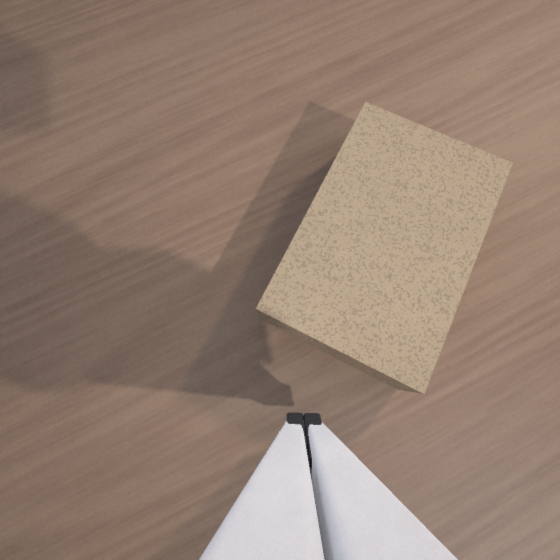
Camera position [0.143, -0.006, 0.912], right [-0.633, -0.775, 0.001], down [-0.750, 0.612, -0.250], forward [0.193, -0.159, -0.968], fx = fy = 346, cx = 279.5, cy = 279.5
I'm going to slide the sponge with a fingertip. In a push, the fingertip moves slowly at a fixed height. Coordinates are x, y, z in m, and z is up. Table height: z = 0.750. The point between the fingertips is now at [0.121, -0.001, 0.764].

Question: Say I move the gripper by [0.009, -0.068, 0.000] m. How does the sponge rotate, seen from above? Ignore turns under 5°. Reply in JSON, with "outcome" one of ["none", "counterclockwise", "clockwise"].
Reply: {"outcome": "counterclockwise"}

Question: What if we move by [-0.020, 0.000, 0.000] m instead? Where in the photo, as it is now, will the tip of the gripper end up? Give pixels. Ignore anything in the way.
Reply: [335, 463]

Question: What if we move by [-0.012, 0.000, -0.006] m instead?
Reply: [321, 443]
